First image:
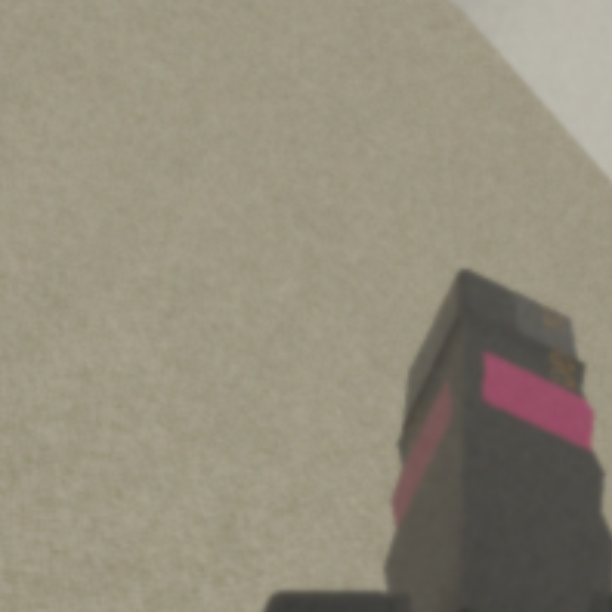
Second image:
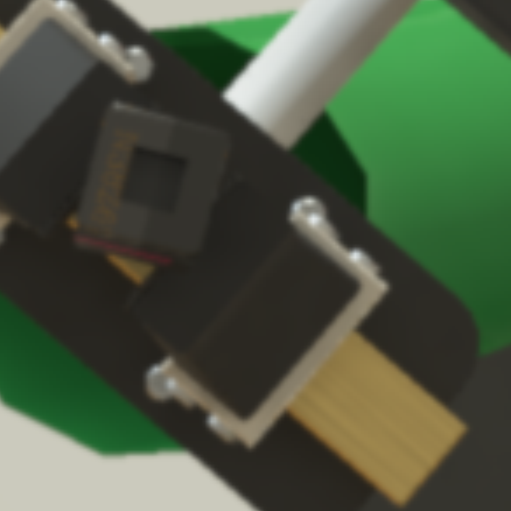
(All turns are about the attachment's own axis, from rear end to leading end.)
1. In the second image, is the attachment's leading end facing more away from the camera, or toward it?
toward
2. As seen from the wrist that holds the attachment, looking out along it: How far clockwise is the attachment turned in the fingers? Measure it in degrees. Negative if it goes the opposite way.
26
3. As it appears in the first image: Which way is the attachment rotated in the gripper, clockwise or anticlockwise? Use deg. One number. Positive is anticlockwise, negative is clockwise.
-26
